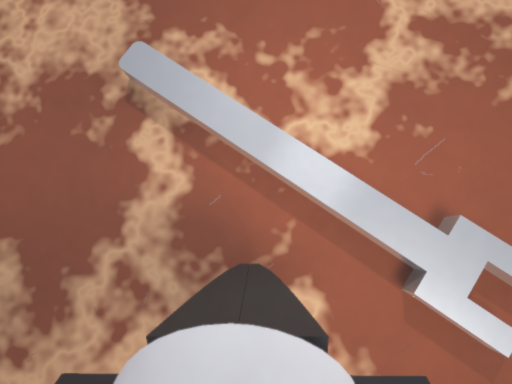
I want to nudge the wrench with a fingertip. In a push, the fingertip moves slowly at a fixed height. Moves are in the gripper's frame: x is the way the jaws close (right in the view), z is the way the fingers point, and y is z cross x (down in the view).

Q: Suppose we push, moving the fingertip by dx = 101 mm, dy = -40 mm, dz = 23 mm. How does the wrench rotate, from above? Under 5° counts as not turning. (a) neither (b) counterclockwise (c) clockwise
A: b

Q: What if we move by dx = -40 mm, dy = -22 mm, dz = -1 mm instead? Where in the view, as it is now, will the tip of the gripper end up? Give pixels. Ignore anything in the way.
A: (167, 234)

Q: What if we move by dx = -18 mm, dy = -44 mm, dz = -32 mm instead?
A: (189, 221)
